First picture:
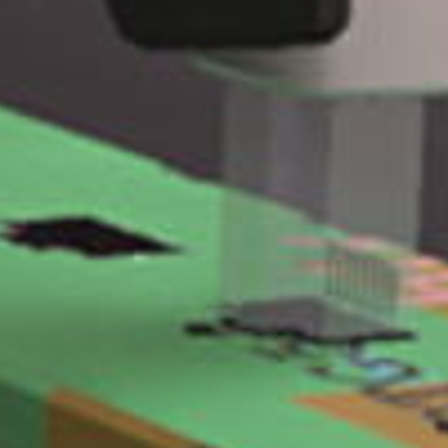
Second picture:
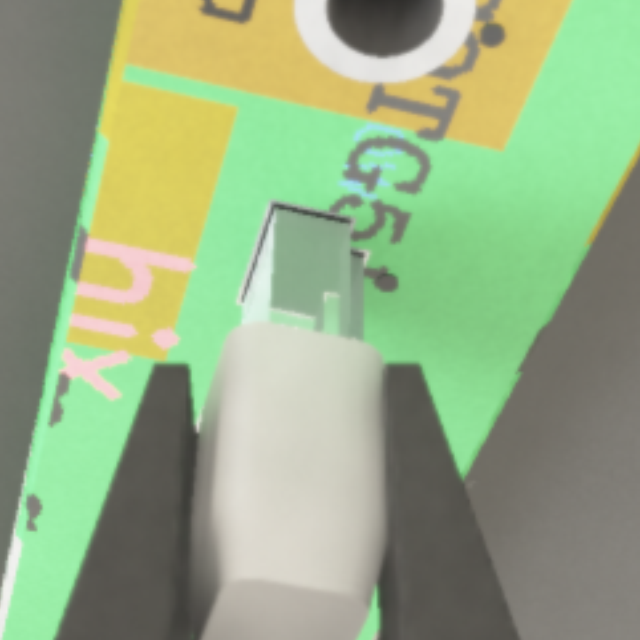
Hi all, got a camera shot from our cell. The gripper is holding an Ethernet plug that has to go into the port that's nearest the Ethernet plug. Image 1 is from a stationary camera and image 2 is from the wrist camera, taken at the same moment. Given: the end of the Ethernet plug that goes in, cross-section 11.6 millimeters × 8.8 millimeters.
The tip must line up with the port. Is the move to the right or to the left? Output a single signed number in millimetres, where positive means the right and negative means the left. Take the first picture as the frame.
0

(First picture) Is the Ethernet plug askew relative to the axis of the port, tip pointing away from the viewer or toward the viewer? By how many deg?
0.0 degrees

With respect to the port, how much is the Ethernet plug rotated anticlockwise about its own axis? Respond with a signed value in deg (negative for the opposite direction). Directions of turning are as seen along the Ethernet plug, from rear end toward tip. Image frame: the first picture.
0.0
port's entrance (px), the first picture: (316, 321)
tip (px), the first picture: (314, 319)
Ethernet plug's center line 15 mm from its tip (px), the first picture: (325, 76)
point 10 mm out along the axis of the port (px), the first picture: (323, 160)
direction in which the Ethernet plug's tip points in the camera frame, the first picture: [-0.07, 0.94, 0.33]
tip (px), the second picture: (295, 263)
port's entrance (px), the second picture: (294, 261)
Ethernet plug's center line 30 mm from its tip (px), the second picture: (284, 534)
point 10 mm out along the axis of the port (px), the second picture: (291, 342)
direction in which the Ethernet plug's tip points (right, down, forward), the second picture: [0.03, -0.75, 0.66]
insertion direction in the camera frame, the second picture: [0.03, -0.75, 0.66]
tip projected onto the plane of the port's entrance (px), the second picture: (295, 262)
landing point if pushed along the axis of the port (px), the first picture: (314, 321)
